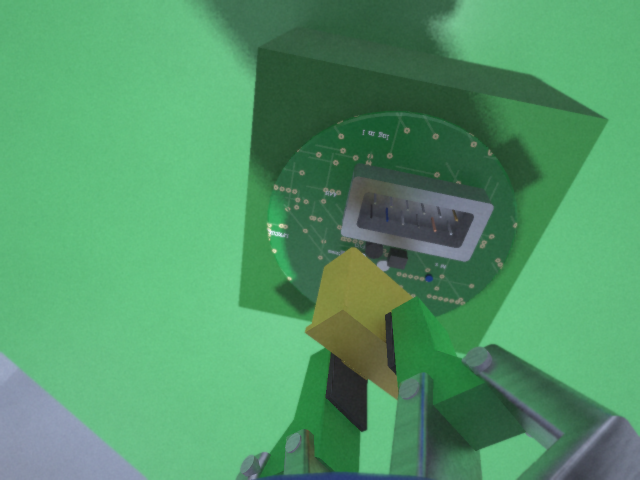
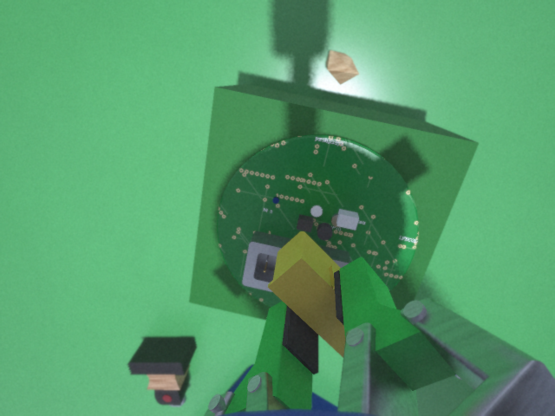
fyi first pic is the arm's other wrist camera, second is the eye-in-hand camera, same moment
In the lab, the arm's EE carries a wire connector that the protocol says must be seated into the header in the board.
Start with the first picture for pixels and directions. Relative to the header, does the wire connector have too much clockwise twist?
Yes.
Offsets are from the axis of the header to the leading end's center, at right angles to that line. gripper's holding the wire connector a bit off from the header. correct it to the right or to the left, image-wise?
to the right
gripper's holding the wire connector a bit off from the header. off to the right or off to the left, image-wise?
to the left
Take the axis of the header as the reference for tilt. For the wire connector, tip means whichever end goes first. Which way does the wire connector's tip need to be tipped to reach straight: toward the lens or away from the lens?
Away from the lens, by 4°.
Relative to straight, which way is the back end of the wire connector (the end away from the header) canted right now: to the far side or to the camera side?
Far side
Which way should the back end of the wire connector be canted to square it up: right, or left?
It should be canted right.
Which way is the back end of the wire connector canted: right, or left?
It's canted left.
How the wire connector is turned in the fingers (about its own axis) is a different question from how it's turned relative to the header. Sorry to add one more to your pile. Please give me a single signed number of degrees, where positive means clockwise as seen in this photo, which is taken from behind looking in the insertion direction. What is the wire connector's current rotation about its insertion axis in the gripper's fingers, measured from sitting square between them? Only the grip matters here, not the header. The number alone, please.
-6
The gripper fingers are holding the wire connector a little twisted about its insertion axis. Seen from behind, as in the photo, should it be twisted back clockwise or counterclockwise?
Clockwise
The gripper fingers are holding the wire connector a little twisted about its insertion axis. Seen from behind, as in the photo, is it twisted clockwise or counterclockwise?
Counterclockwise
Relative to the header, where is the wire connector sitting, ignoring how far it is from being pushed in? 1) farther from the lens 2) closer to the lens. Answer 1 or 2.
1
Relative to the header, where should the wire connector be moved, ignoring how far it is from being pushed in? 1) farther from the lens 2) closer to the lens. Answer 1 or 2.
2
